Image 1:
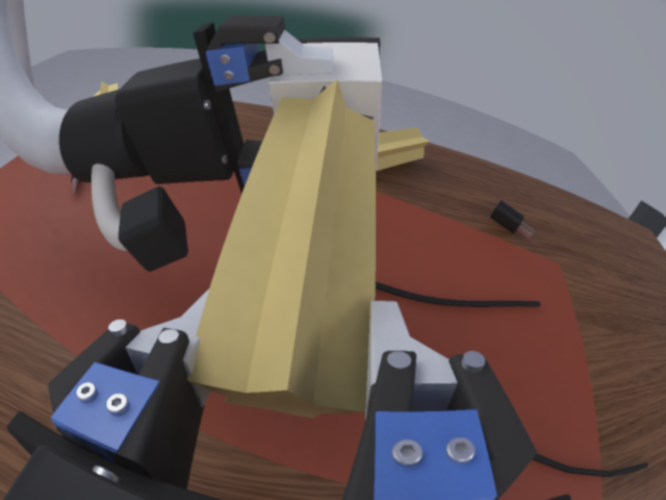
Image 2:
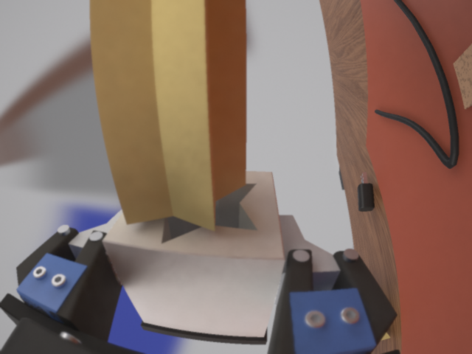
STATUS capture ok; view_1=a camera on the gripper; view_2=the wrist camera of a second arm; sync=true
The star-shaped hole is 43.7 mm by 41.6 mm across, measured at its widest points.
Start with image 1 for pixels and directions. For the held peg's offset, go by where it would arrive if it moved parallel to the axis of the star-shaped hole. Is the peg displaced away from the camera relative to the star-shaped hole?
No

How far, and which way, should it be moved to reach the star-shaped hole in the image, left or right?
1.6 mm right

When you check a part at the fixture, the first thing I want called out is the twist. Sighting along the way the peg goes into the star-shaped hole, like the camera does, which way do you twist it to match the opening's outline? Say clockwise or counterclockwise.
counterclockwise

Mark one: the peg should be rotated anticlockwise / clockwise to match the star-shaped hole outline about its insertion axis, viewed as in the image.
anticlockwise

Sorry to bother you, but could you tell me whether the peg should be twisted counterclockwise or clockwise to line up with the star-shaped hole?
Counterclockwise
